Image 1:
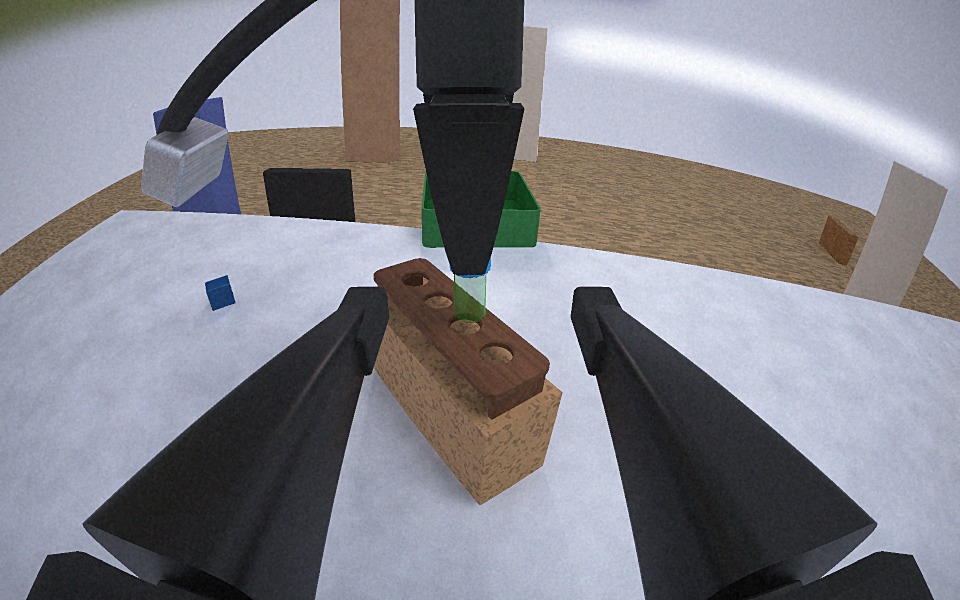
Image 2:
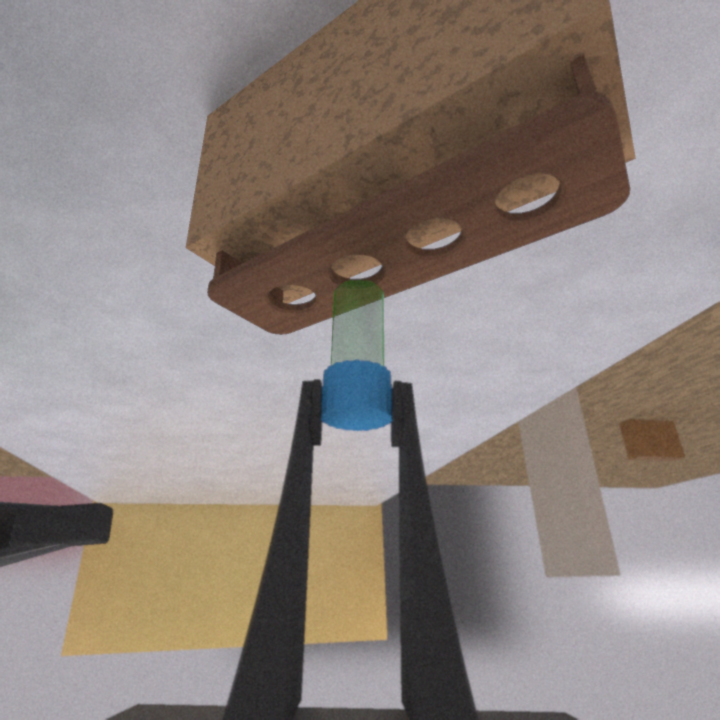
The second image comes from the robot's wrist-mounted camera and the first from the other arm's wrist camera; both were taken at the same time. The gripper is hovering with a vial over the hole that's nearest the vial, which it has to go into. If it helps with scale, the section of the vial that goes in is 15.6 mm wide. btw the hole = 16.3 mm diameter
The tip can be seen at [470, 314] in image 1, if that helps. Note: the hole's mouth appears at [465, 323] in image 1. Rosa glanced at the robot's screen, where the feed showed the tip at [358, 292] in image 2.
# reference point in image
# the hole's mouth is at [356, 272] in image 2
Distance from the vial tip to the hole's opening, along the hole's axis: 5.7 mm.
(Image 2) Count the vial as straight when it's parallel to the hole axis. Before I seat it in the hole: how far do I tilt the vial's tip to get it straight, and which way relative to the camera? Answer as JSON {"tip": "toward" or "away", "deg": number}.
{"tip": "toward", "deg": 1.9}

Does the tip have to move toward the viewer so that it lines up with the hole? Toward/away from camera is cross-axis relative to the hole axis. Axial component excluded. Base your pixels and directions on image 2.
yes

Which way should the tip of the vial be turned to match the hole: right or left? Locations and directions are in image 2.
Left

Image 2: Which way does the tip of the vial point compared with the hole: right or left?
Right
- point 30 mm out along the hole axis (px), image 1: [466, 273]
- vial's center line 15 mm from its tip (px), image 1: [470, 290]
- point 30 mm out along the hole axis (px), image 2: [359, 359]
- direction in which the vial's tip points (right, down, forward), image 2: [0.02, -0.89, 0.46]
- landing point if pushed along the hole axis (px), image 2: [358, 277]
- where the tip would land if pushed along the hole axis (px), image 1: [469, 322]
